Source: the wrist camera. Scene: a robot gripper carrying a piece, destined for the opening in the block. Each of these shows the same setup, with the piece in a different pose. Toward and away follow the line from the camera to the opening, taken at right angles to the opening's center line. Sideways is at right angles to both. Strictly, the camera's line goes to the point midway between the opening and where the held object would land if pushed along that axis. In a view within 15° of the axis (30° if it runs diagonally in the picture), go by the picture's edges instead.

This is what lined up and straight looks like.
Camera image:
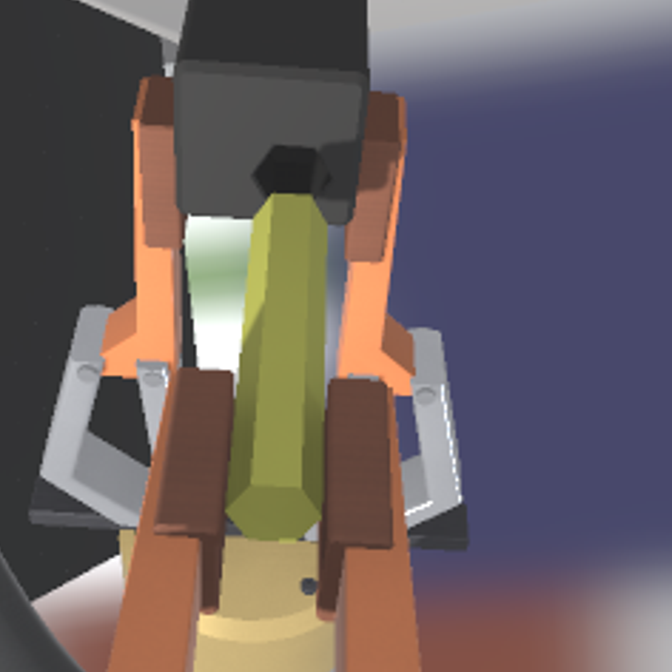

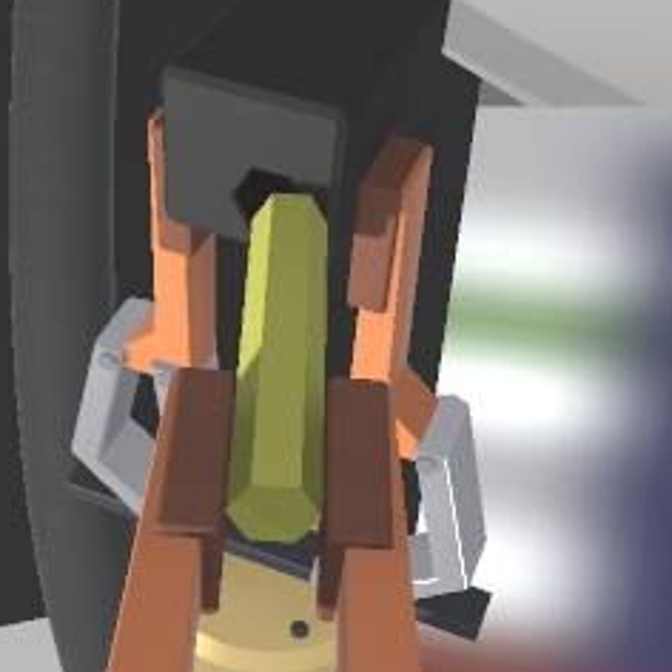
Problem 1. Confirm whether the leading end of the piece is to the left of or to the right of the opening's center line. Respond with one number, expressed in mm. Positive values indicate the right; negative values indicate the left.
4.4

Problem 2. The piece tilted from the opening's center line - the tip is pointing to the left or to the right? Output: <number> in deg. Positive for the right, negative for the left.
-18.0
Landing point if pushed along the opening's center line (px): (296, 212)

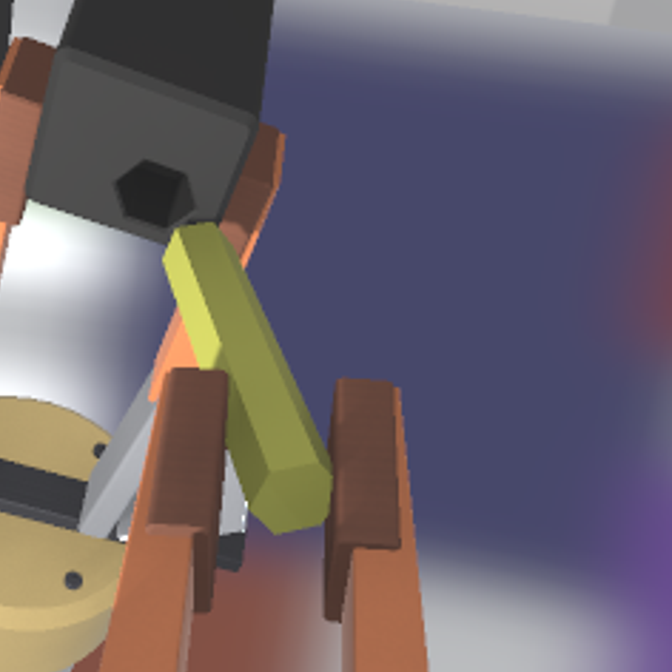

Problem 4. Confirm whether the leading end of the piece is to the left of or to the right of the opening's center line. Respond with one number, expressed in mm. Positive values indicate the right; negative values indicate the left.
8.7

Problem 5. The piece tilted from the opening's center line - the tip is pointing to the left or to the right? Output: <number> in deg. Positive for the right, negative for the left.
-15.0
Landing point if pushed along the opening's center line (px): (199, 244)
